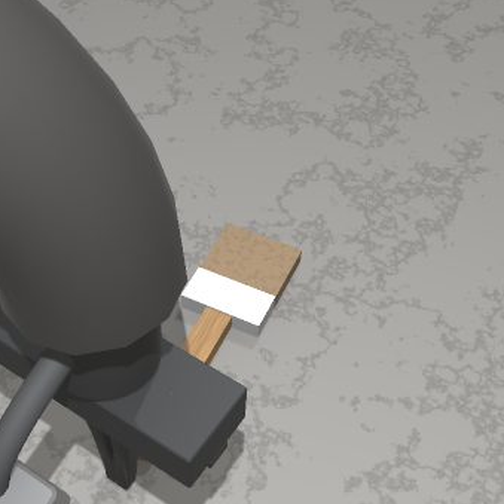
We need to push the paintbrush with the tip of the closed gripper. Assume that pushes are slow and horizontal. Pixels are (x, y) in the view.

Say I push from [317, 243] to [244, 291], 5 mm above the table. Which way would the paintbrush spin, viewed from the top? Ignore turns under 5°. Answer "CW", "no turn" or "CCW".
no turn
